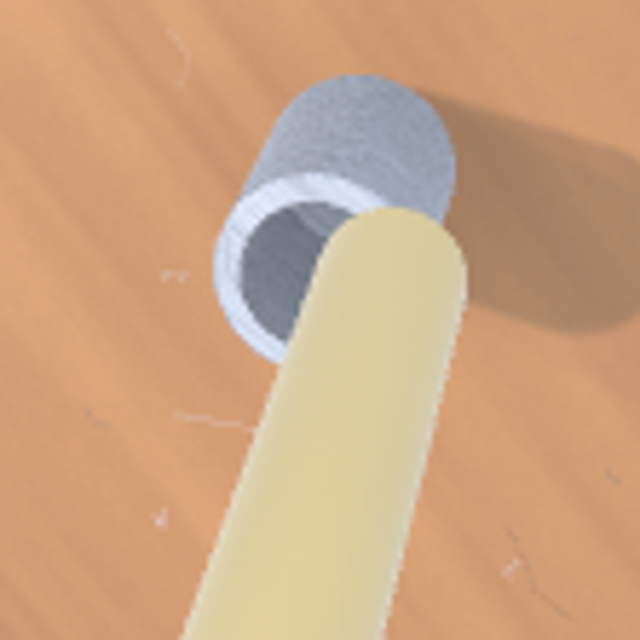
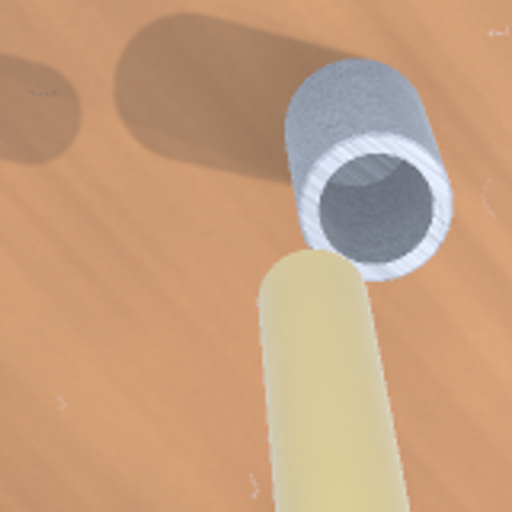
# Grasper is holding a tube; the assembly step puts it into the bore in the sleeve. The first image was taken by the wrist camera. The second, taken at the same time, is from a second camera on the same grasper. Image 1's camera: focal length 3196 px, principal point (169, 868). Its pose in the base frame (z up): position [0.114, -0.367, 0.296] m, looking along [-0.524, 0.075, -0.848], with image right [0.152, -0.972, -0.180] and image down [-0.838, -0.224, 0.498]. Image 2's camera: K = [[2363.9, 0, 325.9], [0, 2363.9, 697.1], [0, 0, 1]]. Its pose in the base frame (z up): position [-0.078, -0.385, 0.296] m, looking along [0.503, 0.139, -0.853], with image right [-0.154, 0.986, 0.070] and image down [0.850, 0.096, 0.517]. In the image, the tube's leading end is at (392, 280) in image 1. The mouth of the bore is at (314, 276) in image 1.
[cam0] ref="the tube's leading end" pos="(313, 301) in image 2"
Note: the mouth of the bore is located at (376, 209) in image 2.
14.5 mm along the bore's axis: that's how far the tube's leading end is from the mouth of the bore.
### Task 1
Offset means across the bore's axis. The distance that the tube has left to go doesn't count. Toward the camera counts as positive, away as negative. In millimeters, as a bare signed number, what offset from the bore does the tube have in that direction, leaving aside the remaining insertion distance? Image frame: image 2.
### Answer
-3.6
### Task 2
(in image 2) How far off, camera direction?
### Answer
3.6 mm too far from the camera.
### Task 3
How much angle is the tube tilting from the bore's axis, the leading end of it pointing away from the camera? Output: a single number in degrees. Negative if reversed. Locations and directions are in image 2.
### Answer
1
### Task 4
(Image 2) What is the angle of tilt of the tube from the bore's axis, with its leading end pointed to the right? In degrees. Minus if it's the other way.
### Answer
1
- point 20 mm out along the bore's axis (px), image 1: (280, 359)
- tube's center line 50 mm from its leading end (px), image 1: (315, 534)
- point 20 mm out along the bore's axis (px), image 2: (392, 271)
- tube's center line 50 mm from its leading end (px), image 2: (339, 494)
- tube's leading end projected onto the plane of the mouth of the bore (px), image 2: (305, 255)
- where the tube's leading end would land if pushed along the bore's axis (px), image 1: (412, 222)
